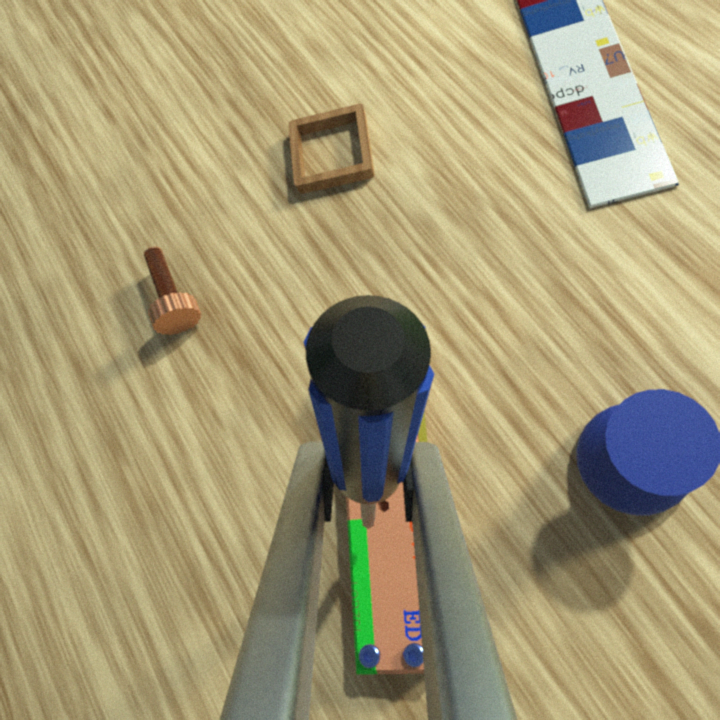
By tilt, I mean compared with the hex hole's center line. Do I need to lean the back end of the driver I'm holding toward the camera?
No.

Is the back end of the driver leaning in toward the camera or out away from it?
toward

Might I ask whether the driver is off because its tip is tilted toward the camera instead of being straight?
No

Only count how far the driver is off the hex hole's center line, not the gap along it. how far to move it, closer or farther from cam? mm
closer, 0.9 mm

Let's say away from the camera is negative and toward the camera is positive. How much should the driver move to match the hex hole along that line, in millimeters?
+0.9 mm

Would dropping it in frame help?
No

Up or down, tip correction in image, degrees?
Up 8°

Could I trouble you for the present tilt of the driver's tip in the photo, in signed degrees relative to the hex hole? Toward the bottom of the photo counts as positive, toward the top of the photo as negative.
+8°
